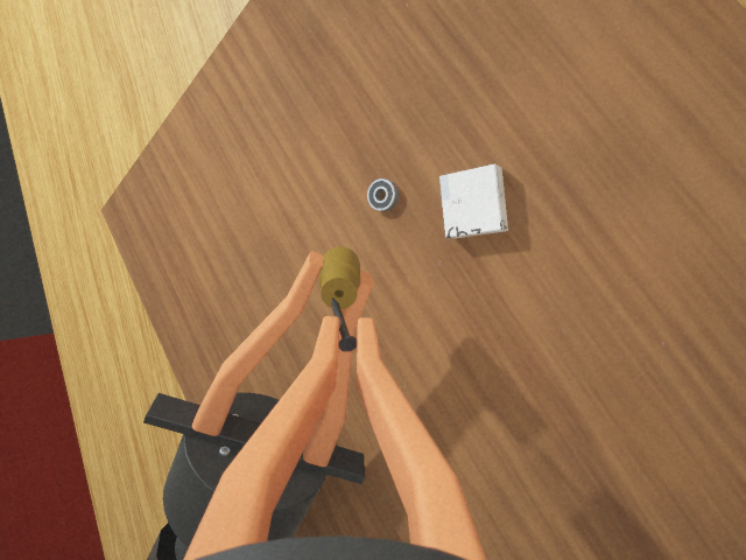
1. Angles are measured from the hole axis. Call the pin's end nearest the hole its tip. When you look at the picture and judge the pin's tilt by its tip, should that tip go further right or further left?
The tip should go further right.
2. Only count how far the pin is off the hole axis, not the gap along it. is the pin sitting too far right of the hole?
no
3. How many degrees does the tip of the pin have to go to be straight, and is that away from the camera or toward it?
8°, away from the camera
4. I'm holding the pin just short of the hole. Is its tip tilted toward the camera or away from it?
Toward the camera.
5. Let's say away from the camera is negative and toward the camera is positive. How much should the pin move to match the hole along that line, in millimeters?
+2.0 mm
